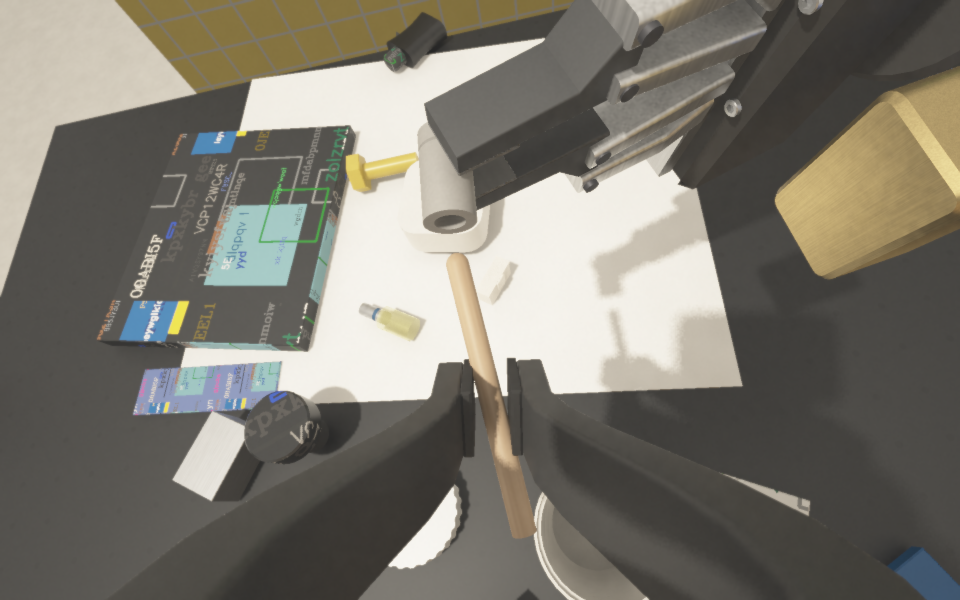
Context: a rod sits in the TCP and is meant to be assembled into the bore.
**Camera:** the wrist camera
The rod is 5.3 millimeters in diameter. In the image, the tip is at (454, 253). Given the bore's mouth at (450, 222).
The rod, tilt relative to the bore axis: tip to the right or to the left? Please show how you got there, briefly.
Tip at (454, 253)
50 mm back along its center line: (510, 476)
If it were straight, that would be at (474, 488)
The difference has a component of 38.7 px to the right
At about 4.89 px/mm, that's 38.7 / 4.89 = 7.9 mm
Its rear end leans asin(7.9 / 50) = 9° that way, so its tip points to the left
Final answer: left
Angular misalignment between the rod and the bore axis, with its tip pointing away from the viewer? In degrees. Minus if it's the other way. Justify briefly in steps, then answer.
If it were straight, the rod would be seen about 68° from end-on
It's seen about 76° from end-on
Its rear end leans 76 - 68 = 8° away from the viewer, so its tip points toward the viewer
Final answer: -8
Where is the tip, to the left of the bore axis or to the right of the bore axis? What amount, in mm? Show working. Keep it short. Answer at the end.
Tip at (454, 253), bore at (450, 222)
Gap along the axis ≈ 7.0 mm
Pushed straight in, it lands at (452, 225)
Its miss has a component of 2.1 px to the right
Scale that way ≈ 4.37 px/mm
Offset = 2.1 / 4.37 = 0.5 mm
Final answer: 0.5 mm right
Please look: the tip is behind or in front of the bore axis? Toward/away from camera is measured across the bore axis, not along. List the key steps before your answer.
Tip at (454, 253), bore at (450, 222)
Gap along the axis ≈ 7.0 mm
Pushed straight in, it lands at (452, 225)
Its miss has a component of 3.5 px away from the viewer
Scale that way ≈ 1.92 px/mm
Offset = 3.5 / 1.92 = 1.8 mm
Final answer: behind
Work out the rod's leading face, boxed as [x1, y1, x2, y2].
[449, 251, 460, 255]
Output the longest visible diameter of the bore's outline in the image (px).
32
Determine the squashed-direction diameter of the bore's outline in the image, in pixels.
14
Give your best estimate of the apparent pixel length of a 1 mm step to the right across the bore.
4.4
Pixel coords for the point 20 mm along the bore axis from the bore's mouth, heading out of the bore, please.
(456, 306)
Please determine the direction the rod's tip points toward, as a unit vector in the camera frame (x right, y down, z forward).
[-0.24, -0.96, 0.14]
